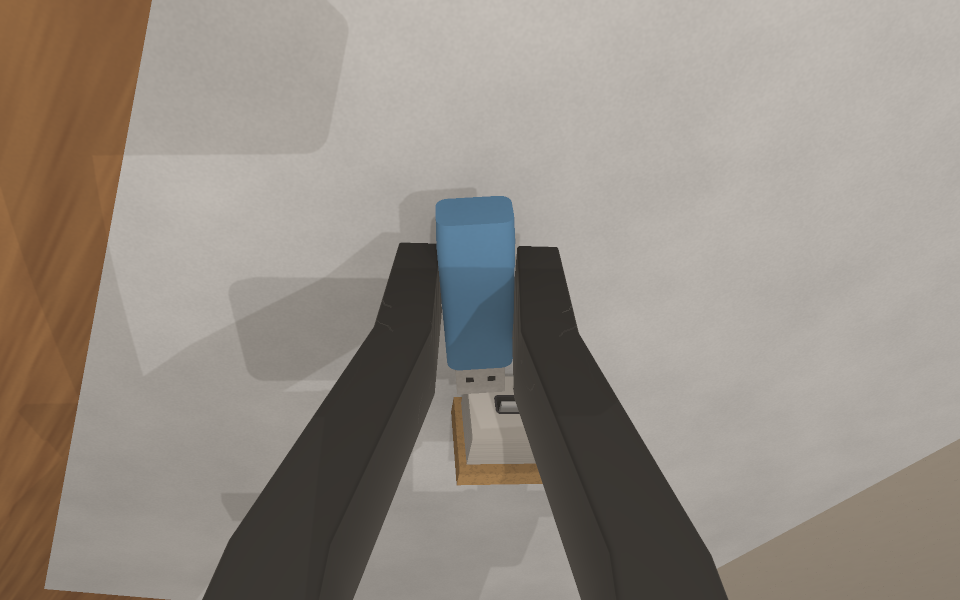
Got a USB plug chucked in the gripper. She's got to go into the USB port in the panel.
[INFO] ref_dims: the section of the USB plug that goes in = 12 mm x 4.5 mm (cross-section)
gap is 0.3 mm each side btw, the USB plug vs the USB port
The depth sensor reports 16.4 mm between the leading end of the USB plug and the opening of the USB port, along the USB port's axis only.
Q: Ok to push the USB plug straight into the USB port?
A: Not yet. Swing the USB plug's rear end 9° right, pivoting on its leading end. Shift the USB plug 1.11 cm right and 1.05 cm farther from the camera. Then guide it straight in.
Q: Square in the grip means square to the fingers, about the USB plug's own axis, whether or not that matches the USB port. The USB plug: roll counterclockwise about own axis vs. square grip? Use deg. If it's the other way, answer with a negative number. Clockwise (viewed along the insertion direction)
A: 5
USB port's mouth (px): [519, 404]
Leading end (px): [480, 386]
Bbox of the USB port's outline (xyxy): [496, 397, 542, 412]
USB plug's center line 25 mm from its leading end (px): [478, 316]
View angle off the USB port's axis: 38°
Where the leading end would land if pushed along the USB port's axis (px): [472, 423]
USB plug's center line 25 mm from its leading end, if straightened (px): [496, 318]
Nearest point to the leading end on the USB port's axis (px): [530, 367]
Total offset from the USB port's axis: 1.53 cm
